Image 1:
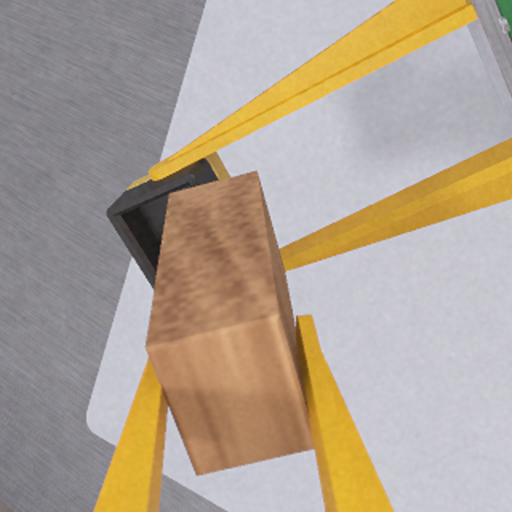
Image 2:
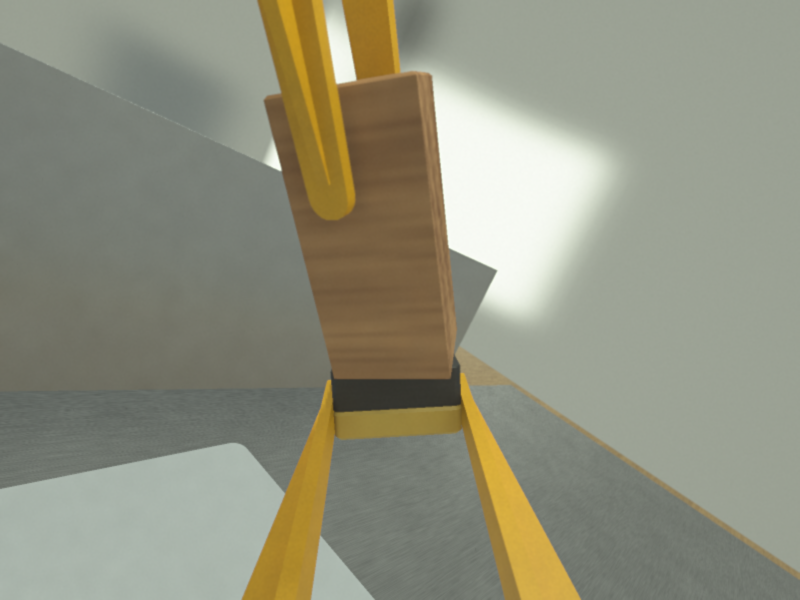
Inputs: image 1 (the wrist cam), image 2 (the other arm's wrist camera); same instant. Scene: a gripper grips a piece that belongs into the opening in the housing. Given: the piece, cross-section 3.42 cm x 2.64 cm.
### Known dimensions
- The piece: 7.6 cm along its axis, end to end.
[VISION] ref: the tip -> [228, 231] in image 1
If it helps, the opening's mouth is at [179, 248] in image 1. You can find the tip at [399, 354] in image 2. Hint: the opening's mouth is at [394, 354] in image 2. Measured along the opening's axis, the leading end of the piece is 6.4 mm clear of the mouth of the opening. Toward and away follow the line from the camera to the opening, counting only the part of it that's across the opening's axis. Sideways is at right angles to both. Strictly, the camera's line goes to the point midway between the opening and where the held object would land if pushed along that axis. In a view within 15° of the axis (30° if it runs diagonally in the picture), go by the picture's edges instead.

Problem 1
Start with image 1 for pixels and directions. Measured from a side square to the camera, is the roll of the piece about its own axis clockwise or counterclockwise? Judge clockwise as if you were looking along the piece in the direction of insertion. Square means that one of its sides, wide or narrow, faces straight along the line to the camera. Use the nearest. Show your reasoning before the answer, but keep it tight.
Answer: Across its tip, its midline runs from [189, 242] to [268, 221]
Square to the camera, that would run from [187, 233] to [270, 230]
So it's rolled about 14° counterclockwise
Answer: counterclockwise
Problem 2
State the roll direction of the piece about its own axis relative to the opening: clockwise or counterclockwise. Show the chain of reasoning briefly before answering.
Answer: Across its tip, its midline runs from [189, 242] to [268, 221]
Matched to the opening, that would run from [193, 250] to [265, 213]
So it's rolled about 14° clockwise
Answer: clockwise
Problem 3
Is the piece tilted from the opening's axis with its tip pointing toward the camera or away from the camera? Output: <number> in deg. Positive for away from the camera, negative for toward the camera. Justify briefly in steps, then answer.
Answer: Tip at [228, 231]
50 mm back along its center line: [232, 326]
If it were straight, that would be at [172, 329]
The difference has a component of 28.7 px toward the camera
At about 3.31 px/mm, that's 28.7 / 3.31 = 8.7 mm
Its rear end leans asin(8.7 / 50) = 10° that way, so its tip points away from the camera
Answer: 10
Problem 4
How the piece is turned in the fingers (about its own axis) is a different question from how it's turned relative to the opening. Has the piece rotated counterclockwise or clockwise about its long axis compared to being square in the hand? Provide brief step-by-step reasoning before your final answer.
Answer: Across its tip, its midline runs from [189, 242] to [268, 221]
Square in the fingers, that would run from [187, 233] to [270, 230]
So it's rolled about 13° counterclockwise
Answer: counterclockwise
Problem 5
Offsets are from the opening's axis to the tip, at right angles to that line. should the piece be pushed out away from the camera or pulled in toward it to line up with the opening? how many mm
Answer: pushed out away from the camera, 19.3 mm
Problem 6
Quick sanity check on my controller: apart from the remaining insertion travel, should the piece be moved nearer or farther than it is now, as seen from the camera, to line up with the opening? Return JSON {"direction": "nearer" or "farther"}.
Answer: {"direction": "farther"}
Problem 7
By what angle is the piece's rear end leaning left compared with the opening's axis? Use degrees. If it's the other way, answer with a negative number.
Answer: -13
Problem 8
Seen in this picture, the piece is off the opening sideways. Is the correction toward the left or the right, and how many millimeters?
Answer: Toward the left, 10.1 mm
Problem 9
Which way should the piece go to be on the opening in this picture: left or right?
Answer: left
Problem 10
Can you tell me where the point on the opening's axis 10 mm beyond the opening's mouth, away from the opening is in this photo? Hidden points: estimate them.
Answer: [169, 263]
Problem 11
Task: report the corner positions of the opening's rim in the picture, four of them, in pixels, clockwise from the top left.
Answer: [118, 217], [187, 187], [241, 279], [172, 303]
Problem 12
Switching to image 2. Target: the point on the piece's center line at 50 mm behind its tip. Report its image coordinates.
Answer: [372, 195]
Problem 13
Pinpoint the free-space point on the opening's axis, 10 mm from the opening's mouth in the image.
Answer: [393, 327]
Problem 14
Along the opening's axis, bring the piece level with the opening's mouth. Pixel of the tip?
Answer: [400, 374]
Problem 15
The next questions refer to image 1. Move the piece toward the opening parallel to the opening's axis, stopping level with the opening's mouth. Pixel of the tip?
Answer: [234, 222]
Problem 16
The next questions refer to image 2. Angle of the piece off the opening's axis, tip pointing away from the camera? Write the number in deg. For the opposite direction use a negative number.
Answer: 16
